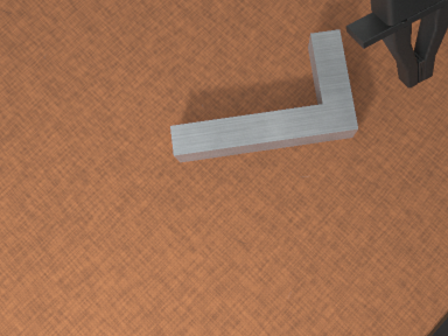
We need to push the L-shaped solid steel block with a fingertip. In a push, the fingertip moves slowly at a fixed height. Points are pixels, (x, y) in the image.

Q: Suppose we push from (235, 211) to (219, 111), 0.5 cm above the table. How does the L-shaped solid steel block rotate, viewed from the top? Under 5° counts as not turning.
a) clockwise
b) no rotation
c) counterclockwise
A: a

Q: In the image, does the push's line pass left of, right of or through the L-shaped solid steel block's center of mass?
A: Left of it

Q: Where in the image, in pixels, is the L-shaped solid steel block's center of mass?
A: (283, 114)

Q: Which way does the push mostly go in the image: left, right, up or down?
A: up
